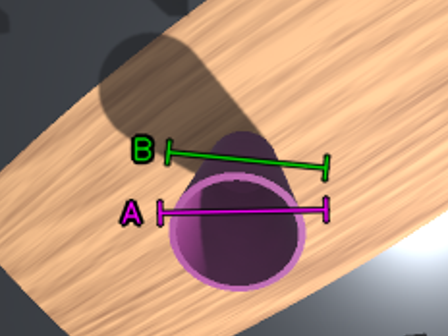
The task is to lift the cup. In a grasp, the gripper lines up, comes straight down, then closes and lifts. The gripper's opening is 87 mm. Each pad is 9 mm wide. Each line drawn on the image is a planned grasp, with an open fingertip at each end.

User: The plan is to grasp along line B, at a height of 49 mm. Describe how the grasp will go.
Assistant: It slips out as the fingers close.
